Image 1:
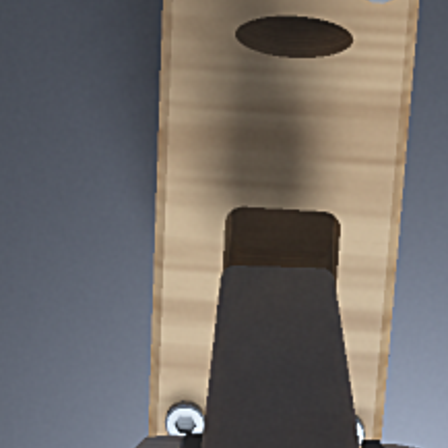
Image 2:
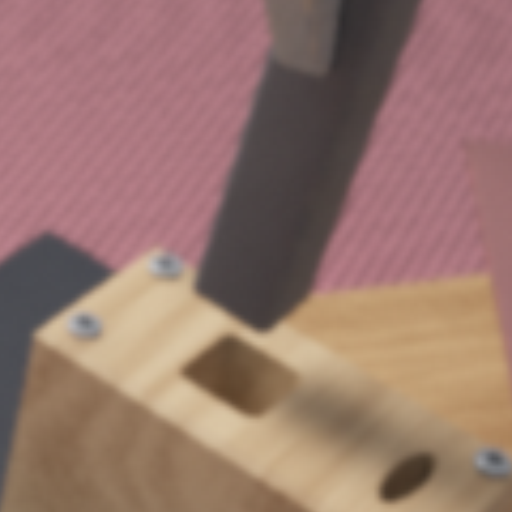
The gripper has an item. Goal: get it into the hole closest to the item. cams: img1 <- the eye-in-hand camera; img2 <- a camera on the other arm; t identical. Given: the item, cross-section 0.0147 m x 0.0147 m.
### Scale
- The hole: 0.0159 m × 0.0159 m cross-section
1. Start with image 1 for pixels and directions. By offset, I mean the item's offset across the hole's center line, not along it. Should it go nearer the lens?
Yes

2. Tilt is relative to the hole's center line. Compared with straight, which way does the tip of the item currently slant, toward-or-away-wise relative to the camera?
Away from the camera

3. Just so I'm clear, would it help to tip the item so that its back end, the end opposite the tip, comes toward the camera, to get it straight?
No
